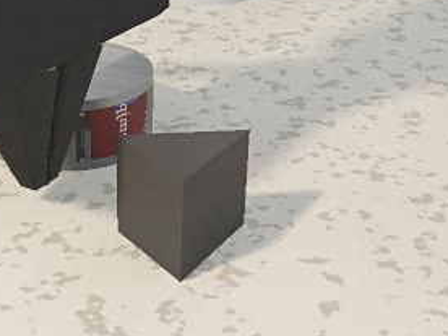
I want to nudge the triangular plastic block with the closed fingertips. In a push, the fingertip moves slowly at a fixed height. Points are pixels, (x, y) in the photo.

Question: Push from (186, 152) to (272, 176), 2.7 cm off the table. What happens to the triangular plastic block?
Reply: It slides, and turns clockwise by about 35° (seen from above).

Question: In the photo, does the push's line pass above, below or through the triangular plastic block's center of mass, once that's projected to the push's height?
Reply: Above it

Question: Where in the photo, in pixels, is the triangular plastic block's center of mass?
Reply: (182, 197)
